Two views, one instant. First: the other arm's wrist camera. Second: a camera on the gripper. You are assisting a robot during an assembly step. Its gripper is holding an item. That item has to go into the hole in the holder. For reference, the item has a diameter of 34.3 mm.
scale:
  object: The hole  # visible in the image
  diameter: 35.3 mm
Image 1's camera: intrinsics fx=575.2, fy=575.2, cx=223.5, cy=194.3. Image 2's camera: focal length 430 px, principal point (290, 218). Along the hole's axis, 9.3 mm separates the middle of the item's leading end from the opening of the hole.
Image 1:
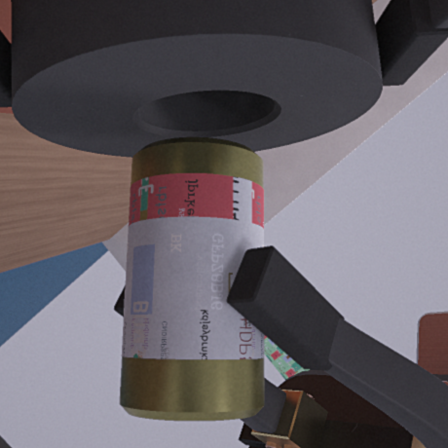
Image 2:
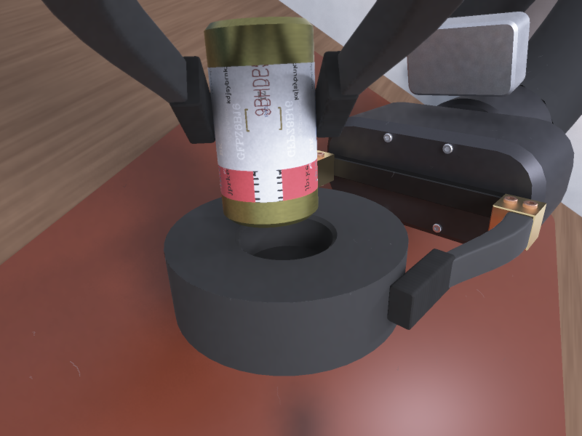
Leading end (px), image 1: (198, 156)
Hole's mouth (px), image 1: (207, 116)
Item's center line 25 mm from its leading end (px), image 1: (195, 250)
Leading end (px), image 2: (271, 212)
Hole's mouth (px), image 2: (285, 233)
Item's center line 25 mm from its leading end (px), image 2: (266, 144)
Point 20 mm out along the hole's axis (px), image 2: (284, 183)
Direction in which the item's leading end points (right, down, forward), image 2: [0.05, 0.94, 0.34]
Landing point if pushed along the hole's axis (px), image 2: (272, 235)
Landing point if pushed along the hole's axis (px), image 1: (196, 122)
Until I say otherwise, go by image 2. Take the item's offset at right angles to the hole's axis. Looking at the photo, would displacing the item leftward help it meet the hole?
No
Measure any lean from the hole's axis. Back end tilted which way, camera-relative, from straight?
Away from the camera.
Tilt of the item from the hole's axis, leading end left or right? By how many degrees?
Right, 1°
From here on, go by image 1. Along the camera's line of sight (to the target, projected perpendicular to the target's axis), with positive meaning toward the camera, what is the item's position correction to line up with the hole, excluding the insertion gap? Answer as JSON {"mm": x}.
{"mm": 4}
